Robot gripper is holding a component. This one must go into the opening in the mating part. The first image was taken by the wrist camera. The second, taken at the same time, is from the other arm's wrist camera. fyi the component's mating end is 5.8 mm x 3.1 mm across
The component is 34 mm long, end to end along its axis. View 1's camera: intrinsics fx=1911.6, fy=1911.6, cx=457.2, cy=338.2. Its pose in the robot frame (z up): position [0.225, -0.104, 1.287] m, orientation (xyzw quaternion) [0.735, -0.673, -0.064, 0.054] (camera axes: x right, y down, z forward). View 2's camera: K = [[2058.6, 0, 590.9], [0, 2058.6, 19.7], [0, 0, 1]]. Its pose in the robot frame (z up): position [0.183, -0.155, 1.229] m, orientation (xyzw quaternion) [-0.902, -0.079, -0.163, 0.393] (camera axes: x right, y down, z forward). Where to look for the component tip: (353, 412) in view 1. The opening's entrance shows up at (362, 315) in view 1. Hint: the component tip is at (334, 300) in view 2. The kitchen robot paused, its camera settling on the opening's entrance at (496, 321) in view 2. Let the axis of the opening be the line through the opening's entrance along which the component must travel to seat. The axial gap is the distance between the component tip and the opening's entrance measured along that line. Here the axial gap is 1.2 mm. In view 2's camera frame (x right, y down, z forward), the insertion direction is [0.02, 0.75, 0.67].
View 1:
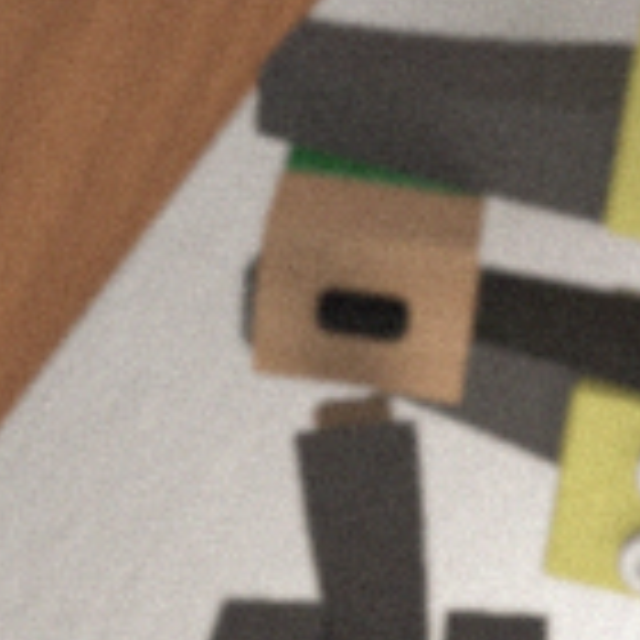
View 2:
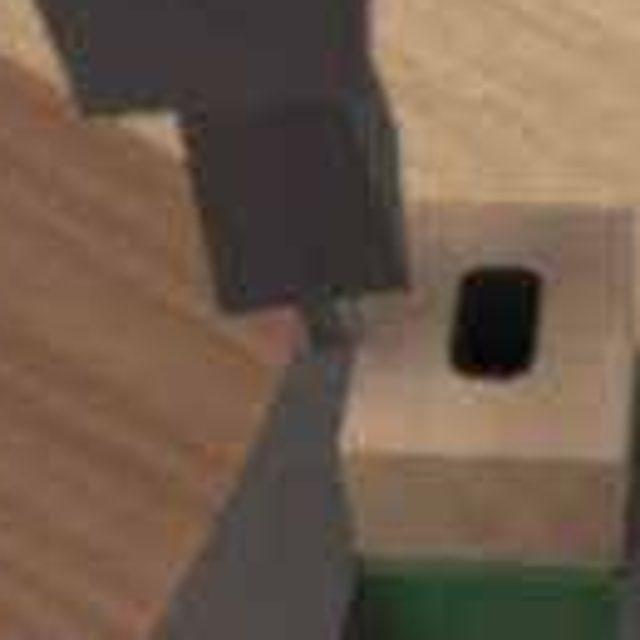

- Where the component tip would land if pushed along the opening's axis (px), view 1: (355, 402)

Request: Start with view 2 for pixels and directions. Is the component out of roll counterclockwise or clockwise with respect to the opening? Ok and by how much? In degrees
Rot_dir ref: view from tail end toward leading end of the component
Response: Counterclockwise, 10 degrees

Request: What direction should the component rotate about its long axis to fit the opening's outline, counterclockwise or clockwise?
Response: Clockwise
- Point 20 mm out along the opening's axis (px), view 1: (324, 488)
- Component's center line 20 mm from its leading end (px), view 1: (375, 604)
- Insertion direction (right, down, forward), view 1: [0.07, -0.52, 0.85]
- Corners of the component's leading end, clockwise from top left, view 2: (301, 255), (362, 247), (369, 346), (305, 355)

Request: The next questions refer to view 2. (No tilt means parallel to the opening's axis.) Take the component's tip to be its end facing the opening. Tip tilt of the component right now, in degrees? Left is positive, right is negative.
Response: -3°

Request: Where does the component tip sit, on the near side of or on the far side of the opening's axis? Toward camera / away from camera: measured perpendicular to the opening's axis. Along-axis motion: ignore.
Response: Far side

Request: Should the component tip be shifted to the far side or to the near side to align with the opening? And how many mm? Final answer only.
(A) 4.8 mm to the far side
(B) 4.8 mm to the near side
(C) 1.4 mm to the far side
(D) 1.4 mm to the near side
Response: D
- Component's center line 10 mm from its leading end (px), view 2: (299, 175)
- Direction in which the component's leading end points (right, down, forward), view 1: [-0.11, -0.55, 0.83]

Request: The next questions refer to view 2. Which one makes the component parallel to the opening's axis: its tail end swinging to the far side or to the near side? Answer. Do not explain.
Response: Far side

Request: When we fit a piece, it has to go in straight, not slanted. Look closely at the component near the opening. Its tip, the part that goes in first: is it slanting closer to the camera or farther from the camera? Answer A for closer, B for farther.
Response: B
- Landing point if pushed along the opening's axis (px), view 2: (337, 318)
